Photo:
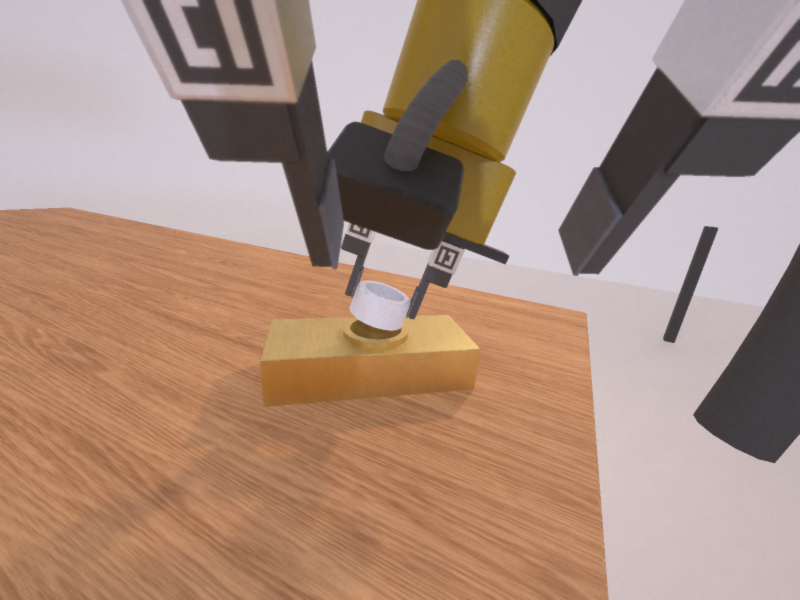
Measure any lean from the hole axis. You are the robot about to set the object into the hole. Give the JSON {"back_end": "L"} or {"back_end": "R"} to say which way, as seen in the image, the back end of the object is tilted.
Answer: {"back_end": "R"}

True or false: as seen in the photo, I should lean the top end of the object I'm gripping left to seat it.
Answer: True

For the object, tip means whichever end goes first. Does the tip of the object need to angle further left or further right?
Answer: Further right

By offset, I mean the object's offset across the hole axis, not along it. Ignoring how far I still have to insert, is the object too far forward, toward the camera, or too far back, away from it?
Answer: It's too far forward.

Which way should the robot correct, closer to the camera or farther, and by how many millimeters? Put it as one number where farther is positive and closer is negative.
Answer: +13.9 mm

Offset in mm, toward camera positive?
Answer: 13.9 mm
